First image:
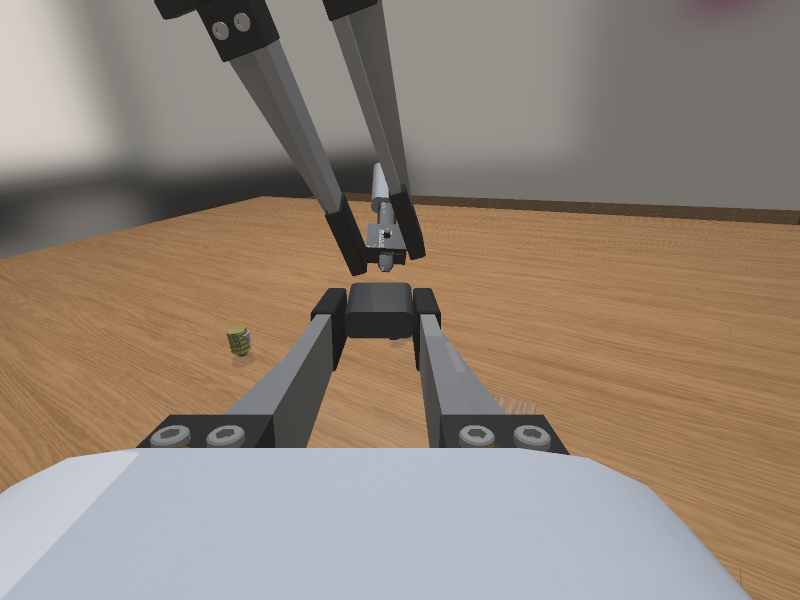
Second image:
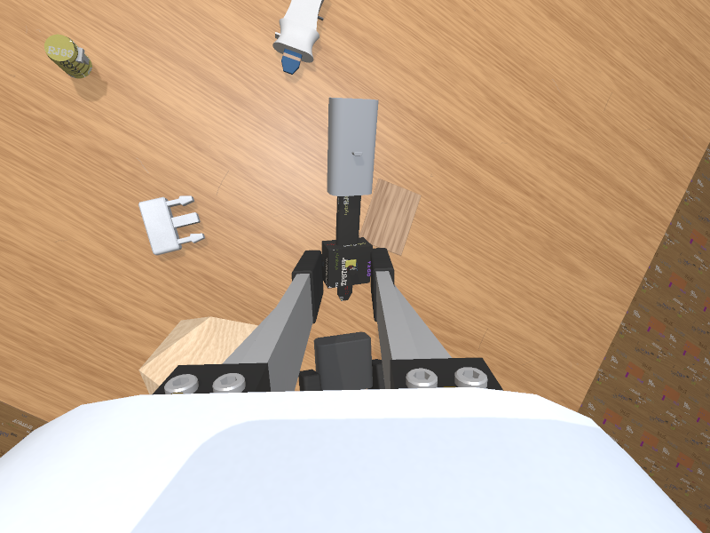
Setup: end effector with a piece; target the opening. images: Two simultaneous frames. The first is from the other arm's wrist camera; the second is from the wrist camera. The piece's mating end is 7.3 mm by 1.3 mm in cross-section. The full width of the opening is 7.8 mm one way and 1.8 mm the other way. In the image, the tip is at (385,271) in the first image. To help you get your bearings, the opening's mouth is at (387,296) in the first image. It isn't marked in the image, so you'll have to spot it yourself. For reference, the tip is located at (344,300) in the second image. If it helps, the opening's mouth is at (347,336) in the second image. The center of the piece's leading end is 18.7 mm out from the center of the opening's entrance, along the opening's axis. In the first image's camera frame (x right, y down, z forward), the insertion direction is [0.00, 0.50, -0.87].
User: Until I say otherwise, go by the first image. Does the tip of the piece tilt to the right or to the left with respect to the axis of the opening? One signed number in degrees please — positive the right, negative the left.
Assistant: 0.8
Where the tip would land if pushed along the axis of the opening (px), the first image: (384,290)
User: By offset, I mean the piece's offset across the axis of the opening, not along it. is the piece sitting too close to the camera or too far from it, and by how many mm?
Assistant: too close to the camera, 2.5 mm
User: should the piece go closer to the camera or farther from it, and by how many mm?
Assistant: farther from the camera, 2.5 mm
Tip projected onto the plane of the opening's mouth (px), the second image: (346,338)
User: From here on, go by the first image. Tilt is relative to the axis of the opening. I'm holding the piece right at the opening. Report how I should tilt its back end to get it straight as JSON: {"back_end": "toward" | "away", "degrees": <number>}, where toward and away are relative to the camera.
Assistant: {"back_end": "away", "degrees": 19.0}
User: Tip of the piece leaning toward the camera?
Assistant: No
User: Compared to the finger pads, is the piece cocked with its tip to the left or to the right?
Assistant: Left
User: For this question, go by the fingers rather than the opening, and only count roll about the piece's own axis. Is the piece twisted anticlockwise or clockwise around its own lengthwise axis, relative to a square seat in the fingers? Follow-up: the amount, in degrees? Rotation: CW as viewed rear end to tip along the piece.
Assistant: Anticlockwise, 20.7°
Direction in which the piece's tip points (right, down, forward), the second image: [-0.05, 0.90, 0.43]
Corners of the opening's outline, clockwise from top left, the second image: (338,337), (354,335), (355,336), (339,338)
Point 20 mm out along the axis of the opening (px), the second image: (345,296)
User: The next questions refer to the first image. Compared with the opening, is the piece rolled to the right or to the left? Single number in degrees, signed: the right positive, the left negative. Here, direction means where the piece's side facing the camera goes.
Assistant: 4.1
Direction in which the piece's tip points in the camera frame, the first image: [0.00, 0.75, -0.66]
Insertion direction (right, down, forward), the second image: [0.05, 0.99, 0.13]
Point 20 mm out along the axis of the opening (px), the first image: (388,275)
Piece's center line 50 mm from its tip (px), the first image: (387,207)
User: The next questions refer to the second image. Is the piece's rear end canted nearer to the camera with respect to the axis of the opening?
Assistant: Yes
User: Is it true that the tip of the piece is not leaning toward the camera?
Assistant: Yes
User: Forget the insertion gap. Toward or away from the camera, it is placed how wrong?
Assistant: Too much toward the camera
